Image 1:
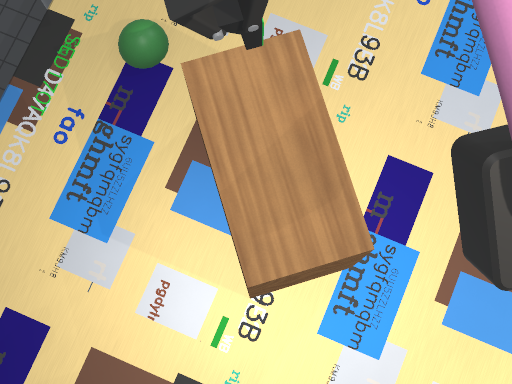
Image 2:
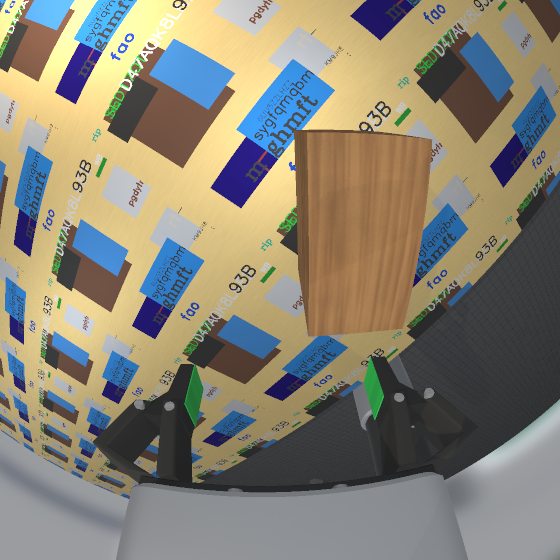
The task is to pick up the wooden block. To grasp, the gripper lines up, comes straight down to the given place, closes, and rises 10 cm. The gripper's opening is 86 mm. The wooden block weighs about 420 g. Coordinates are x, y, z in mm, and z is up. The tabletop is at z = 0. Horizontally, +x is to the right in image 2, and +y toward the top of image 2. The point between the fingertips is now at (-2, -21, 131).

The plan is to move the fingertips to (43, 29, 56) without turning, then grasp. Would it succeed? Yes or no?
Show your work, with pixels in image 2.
Open fingertips: (283, 230) and (410, 229)
Their height above the table: 56 mm
Way in: clear.
The fingers overlap it by 33 mm from their tips.
Width at the pads: 64 mm
Once gripped, the pads press on it head-on.
Weight: about 420 g
Center of mass: (348, 220), 2 mm horizontally from the middle of where it's gripped
The pads can hold that.
Answer: Yes

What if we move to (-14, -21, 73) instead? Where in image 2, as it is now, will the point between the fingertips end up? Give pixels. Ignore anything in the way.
(263, 309)

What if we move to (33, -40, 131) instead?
(346, 395)

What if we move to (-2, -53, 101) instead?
(281, 373)

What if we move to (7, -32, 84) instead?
(295, 332)
